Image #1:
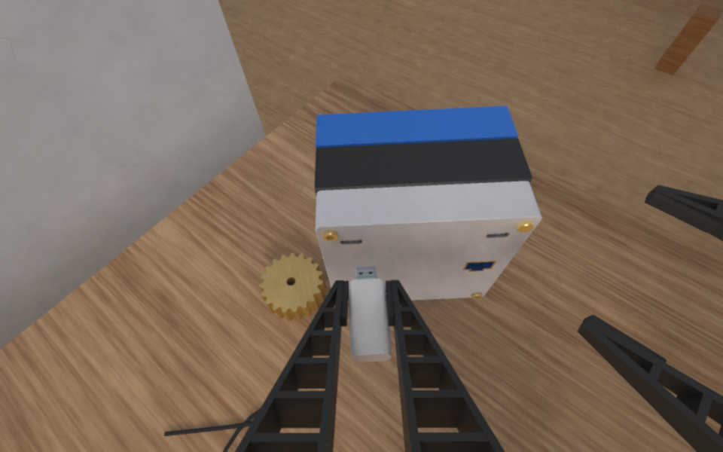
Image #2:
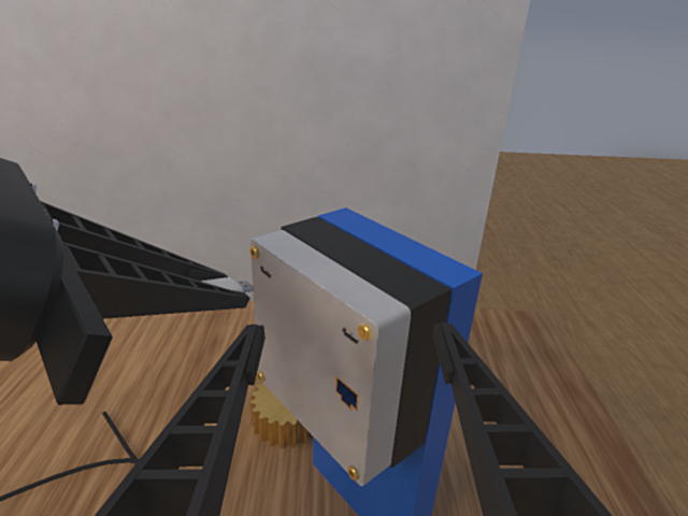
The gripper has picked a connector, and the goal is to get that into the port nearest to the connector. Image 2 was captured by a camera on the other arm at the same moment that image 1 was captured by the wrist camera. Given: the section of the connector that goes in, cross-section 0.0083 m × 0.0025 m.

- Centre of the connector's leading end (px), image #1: (365, 268)
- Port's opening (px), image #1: (351, 241)
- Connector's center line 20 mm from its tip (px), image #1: (368, 313)
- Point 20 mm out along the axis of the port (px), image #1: (352, 288)
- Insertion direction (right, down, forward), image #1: [-0.04, -0.85, 0.52]
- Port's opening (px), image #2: (265, 272)
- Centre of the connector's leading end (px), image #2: (249, 285)
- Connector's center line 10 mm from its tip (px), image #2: (229, 288)
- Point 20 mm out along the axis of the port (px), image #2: (226, 285)
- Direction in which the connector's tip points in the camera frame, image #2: [0.72, -0.08, 0.69]
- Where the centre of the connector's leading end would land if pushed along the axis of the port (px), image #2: (272, 277)
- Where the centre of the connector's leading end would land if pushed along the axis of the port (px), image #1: (364, 241)
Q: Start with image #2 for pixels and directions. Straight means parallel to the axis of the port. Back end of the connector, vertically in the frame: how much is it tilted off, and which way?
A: 10°, up
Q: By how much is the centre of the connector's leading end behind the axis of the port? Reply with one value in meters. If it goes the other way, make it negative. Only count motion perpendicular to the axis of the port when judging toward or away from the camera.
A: -0.0040
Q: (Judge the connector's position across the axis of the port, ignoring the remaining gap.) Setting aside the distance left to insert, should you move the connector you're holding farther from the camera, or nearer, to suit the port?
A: Farther
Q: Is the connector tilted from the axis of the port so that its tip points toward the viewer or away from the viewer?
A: Away
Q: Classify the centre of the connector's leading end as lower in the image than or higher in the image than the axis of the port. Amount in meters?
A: 0.0034 m lower
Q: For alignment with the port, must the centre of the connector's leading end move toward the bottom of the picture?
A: No
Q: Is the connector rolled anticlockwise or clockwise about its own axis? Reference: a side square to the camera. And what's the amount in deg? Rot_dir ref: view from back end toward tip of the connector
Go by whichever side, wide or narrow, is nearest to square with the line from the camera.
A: 30° clockwise
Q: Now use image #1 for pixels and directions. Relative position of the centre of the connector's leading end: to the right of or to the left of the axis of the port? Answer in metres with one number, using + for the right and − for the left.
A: 0.0052
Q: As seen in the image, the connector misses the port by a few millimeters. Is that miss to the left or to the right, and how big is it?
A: To the right, 5.2 mm
